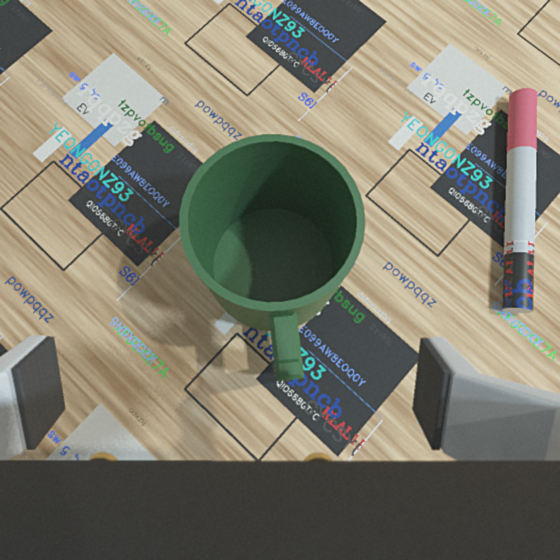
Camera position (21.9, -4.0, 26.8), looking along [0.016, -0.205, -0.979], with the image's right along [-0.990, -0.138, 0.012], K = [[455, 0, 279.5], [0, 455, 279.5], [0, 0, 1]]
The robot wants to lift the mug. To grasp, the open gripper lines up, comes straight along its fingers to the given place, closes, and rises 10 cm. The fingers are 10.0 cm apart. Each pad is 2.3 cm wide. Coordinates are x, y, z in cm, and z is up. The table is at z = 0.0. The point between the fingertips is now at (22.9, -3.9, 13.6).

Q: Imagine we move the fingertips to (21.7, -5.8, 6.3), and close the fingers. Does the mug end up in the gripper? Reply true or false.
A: true

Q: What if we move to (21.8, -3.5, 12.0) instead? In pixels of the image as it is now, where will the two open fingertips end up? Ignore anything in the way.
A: (115, 391) and (432, 392)

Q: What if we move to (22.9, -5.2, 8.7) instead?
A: (126, 339) and (380, 340)

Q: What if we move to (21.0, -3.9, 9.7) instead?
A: (161, 380) and (434, 381)
